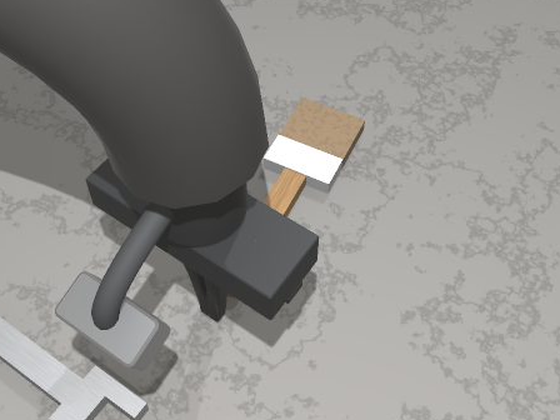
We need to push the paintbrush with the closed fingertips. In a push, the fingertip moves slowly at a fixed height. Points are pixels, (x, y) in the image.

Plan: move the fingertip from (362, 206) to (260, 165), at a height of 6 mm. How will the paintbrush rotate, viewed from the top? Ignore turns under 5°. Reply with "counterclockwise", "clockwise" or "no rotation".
clockwise
